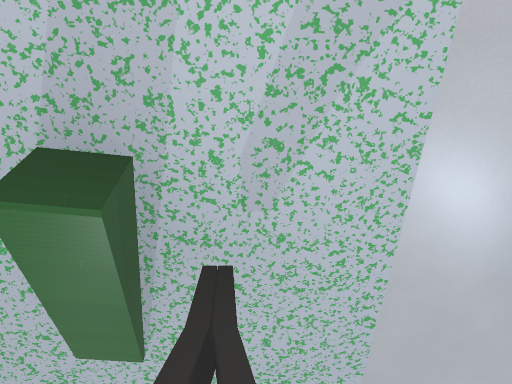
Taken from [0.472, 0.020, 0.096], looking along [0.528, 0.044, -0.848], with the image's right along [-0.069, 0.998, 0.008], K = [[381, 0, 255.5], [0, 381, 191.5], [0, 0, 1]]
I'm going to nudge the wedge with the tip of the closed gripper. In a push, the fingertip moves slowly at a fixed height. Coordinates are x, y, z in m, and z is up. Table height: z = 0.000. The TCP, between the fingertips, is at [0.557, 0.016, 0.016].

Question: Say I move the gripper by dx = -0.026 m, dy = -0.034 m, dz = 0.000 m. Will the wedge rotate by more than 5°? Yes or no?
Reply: Yes

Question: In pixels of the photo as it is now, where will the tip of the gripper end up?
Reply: [89, 211]

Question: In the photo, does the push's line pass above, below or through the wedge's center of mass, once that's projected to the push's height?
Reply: Above it
